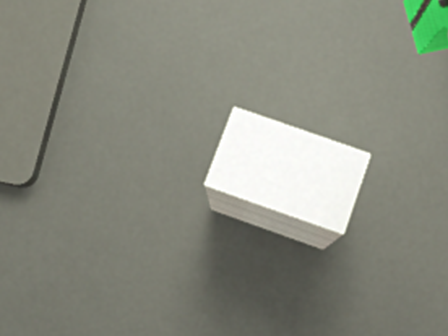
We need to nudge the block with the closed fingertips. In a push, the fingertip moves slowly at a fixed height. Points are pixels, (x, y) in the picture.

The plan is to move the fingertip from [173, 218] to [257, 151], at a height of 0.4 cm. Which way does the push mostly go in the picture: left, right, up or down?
right

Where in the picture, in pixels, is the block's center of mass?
[282, 184]

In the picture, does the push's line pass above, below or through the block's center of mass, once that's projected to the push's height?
Above it

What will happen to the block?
It slides, and turns clockwise by about 40° (seen from above).
